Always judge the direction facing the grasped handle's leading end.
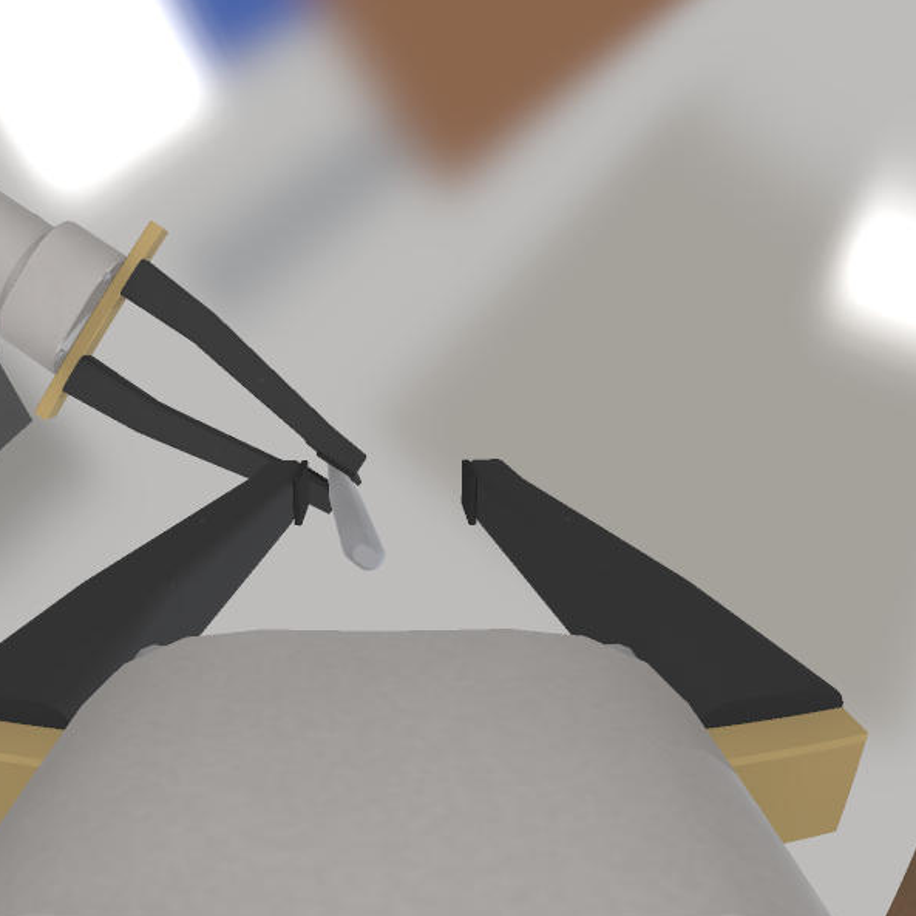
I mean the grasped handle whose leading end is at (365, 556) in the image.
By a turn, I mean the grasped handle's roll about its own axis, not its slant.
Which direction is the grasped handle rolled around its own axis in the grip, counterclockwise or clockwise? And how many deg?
clockwise, 7°
